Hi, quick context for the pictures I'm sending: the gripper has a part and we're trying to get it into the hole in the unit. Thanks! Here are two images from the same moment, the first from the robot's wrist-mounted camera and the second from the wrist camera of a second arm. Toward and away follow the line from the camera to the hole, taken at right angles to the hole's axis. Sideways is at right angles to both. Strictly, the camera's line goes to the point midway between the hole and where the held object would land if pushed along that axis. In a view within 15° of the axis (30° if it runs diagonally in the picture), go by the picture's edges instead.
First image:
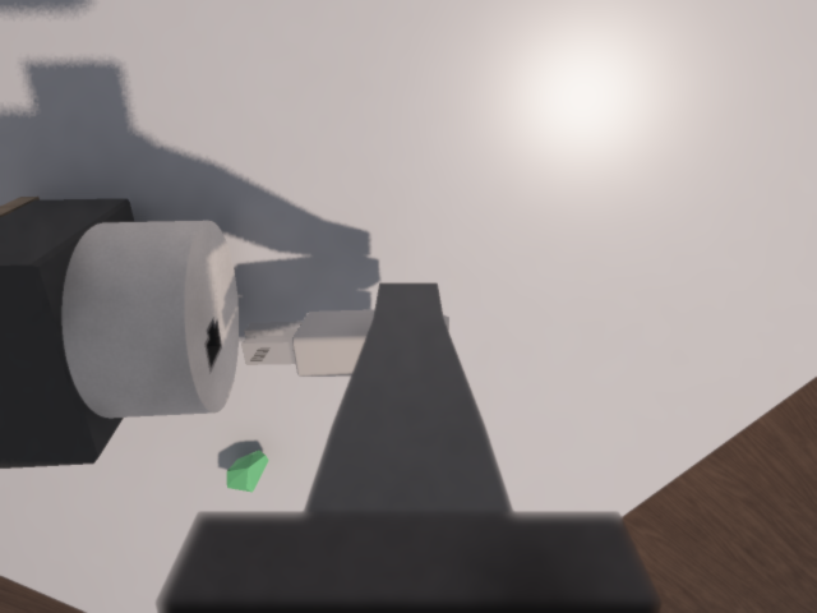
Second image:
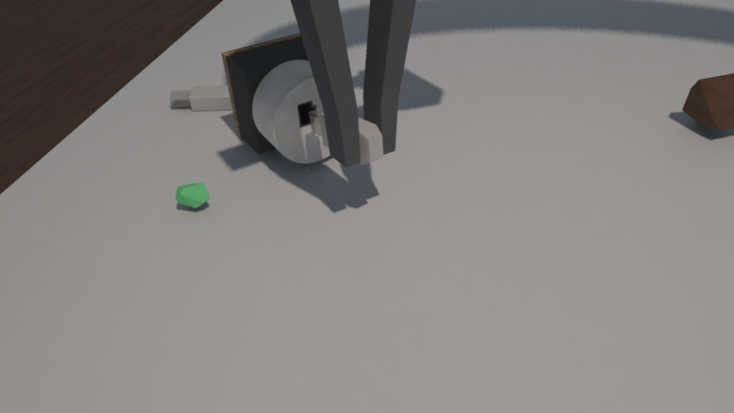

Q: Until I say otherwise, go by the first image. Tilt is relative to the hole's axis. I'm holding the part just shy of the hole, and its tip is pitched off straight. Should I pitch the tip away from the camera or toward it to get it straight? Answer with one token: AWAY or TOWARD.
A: TOWARD
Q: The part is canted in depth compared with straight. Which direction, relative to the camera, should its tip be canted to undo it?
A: Toward the camera
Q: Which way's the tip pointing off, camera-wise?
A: Away from the camera.
